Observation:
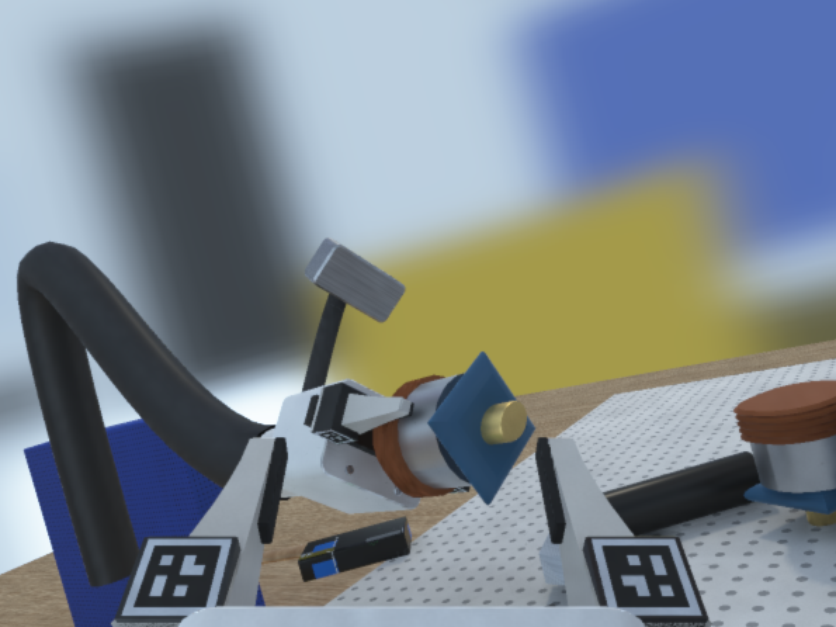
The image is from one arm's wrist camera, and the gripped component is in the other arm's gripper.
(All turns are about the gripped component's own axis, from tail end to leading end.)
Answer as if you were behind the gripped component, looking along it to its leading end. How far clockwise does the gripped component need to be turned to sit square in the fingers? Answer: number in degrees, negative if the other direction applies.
+28

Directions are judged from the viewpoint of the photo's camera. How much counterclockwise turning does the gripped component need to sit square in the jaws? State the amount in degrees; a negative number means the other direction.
+28

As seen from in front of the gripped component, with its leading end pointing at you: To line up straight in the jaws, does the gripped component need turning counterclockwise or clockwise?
counterclockwise

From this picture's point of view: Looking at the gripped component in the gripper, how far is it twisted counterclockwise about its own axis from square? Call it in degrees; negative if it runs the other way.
-28
